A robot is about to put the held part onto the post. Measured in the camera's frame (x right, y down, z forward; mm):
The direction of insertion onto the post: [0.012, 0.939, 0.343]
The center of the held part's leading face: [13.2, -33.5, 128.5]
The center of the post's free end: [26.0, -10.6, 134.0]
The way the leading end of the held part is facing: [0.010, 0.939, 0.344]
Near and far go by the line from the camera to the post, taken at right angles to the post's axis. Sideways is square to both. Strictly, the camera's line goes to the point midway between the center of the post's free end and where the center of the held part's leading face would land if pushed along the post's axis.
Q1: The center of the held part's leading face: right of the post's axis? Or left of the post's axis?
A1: left
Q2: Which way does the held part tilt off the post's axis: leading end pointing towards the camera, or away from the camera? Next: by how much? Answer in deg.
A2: 0.0 degrees
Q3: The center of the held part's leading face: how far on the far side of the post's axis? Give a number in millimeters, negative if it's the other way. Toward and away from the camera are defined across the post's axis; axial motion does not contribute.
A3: 0.8
